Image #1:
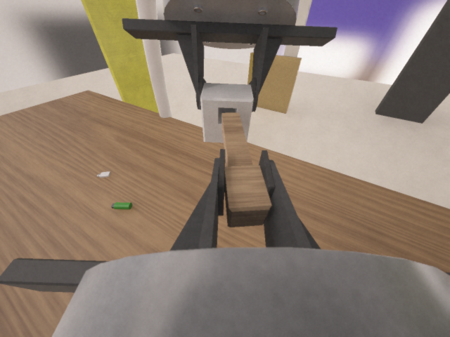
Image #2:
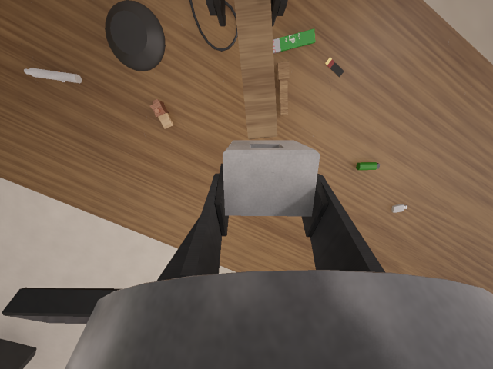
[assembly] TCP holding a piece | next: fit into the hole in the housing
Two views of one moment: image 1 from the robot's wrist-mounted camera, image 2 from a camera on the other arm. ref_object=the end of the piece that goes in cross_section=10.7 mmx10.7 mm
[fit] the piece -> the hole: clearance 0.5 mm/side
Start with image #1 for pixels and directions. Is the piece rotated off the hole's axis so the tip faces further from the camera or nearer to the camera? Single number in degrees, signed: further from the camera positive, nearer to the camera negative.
-1
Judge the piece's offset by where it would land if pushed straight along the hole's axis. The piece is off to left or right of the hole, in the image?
Right
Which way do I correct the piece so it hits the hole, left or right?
left
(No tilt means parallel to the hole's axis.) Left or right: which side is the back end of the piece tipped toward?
Right
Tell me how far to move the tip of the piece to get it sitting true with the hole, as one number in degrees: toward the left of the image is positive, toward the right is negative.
-6°
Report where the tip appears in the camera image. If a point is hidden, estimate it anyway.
(230, 120)
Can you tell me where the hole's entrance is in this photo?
(227, 116)
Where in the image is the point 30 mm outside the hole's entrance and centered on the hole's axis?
(226, 145)
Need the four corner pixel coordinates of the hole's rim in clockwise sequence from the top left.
(218, 108), (236, 108), (235, 124), (218, 124)
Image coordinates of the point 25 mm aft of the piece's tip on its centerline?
(234, 144)
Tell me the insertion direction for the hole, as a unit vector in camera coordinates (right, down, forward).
[0.03, -0.73, 0.68]
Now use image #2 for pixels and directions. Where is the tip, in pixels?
(261, 137)
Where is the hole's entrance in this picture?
(265, 145)
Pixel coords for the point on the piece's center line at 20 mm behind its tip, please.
(257, 79)
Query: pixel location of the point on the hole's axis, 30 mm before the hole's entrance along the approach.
(269, 57)
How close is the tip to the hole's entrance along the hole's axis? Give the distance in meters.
0.0033 m
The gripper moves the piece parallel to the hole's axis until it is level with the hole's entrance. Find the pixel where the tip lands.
(261, 145)
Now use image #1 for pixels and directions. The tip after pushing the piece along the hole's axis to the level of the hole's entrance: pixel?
(230, 117)
